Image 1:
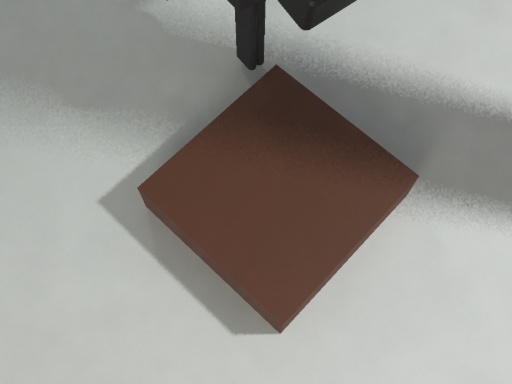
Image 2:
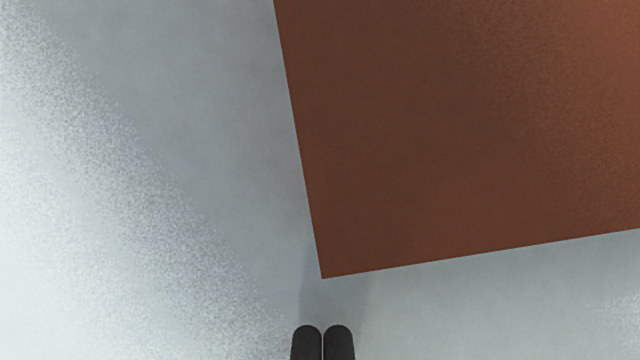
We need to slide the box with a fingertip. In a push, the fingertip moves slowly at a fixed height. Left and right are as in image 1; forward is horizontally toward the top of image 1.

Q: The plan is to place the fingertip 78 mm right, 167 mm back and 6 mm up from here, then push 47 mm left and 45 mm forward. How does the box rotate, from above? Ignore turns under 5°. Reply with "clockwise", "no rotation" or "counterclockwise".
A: no rotation
